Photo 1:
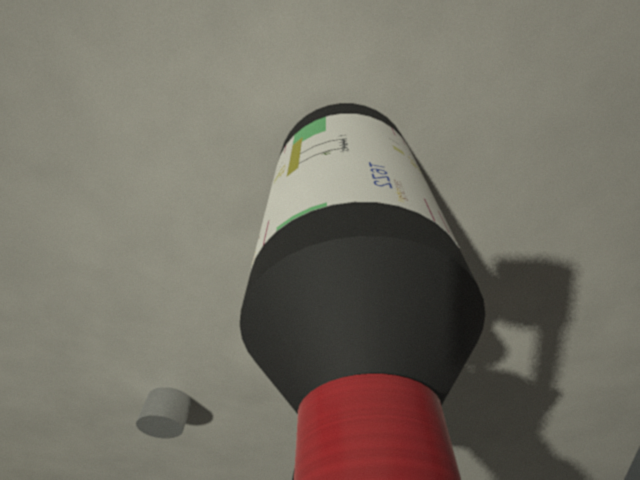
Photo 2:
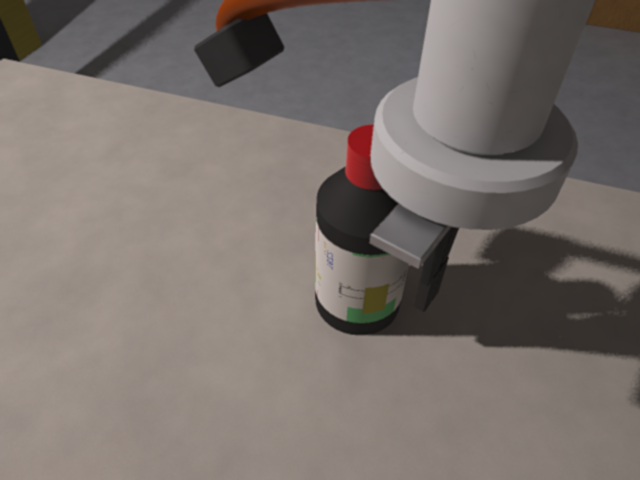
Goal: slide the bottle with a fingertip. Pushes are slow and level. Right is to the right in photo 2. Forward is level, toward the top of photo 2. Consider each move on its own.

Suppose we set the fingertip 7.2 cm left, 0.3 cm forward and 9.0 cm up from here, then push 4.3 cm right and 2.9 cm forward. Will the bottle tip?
Yes

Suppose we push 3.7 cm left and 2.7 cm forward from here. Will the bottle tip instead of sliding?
No

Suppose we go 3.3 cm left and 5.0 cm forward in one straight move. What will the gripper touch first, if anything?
The bottle
